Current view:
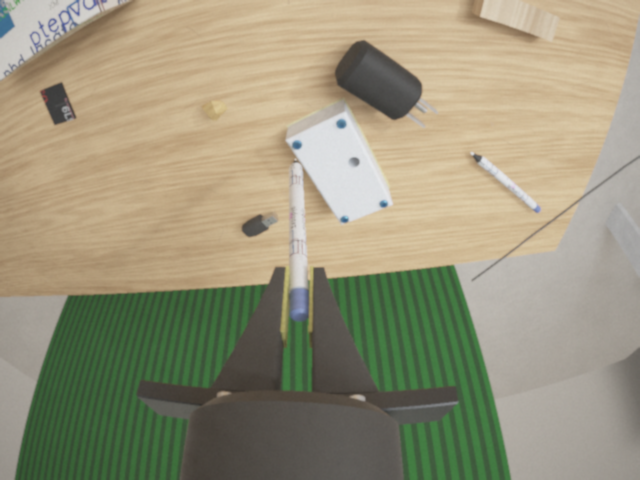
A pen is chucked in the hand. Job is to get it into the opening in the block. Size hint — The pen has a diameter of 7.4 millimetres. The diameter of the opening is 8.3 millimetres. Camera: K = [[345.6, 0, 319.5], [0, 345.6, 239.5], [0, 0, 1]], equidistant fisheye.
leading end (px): x=295, y=159
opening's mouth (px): x=354, y=162
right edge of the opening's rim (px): x=360, y=162
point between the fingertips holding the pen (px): x=300, y=275
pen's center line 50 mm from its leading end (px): x=296, y=209
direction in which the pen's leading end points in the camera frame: [-0.07, -0.67, 0.74]
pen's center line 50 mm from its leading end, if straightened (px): x=289, y=210
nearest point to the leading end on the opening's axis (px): x=356, y=175
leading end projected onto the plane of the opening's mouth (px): x=296, y=146
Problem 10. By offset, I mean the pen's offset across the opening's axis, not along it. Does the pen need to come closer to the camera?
No.
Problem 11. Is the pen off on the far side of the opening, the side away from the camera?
No
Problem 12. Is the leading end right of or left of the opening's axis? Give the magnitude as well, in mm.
left, 36.7 mm
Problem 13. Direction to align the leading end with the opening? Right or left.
right
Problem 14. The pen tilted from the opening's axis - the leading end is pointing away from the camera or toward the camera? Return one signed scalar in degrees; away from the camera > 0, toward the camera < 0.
1
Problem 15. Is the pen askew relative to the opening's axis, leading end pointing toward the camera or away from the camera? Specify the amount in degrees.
away, 1 degree
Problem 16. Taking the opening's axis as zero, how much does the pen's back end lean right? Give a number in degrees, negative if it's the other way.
4
